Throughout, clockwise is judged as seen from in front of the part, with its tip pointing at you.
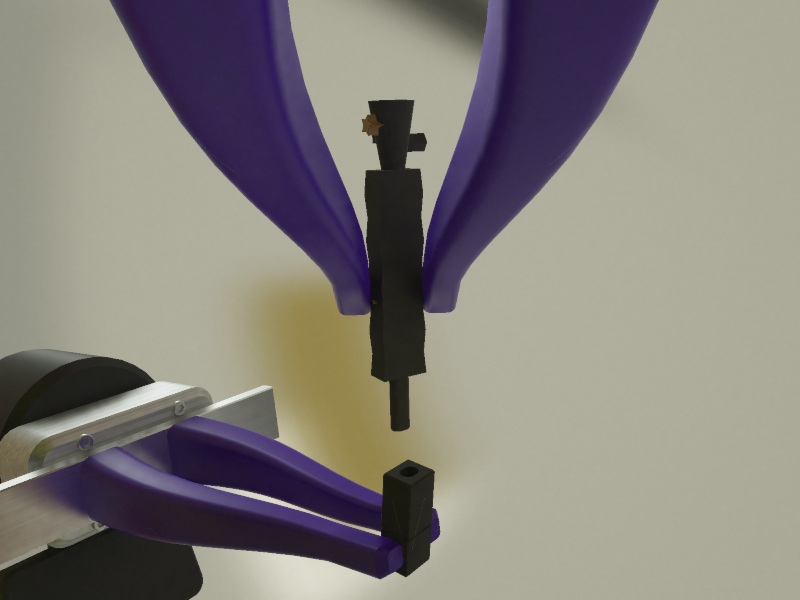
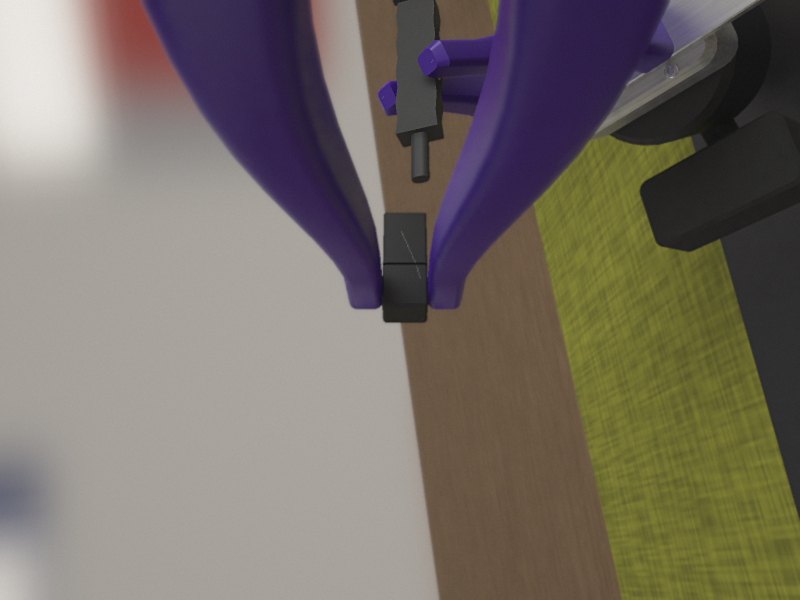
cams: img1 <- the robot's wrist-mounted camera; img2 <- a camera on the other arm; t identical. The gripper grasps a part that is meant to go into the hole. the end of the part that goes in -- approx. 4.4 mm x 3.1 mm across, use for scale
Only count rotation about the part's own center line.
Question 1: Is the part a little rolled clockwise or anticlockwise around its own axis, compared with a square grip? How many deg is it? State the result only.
Clockwise, 32°
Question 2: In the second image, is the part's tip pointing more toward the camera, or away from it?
Toward
